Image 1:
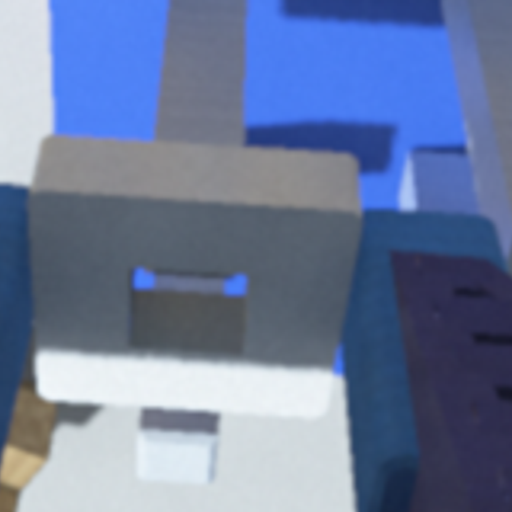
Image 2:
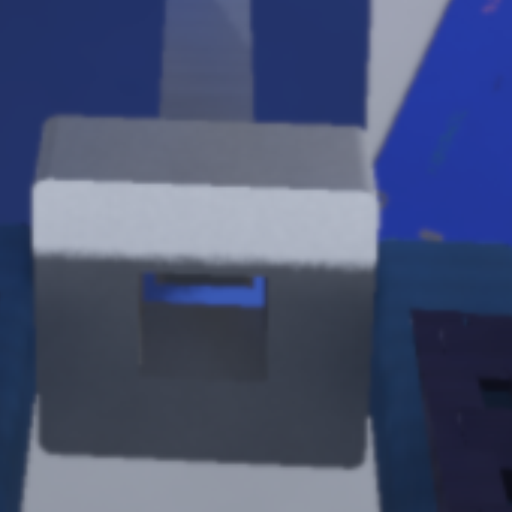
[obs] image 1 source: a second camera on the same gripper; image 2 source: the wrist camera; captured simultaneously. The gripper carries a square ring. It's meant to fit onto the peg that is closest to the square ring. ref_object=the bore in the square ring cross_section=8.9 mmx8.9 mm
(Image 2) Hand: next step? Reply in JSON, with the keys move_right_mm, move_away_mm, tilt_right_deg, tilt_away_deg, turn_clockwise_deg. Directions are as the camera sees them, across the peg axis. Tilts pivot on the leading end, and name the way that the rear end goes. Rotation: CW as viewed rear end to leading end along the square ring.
{"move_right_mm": 0.1, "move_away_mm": 0.1, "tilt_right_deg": 0, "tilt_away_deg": 0, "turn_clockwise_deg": 0}
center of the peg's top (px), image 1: (191, 250)
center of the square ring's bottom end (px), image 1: (192, 253)
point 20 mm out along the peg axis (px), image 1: (176, 467)
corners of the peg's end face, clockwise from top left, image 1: (154, 221), (231, 226), (226, 279), (152, 274)
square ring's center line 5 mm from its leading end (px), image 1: (188, 300)
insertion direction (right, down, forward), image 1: [0.05, -0.66, 0.75]
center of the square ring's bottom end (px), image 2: (203, 253)
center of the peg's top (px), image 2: (205, 252)
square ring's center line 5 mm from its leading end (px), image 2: (202, 312)
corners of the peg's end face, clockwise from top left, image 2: (164, 217), (246, 220), (245, 288), (164, 284)
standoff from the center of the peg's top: 0.2 mm
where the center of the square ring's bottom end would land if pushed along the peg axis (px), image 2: (203, 251)
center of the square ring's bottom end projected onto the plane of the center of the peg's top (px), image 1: (192, 251)

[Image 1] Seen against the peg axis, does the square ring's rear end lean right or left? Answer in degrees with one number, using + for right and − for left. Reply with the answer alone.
0
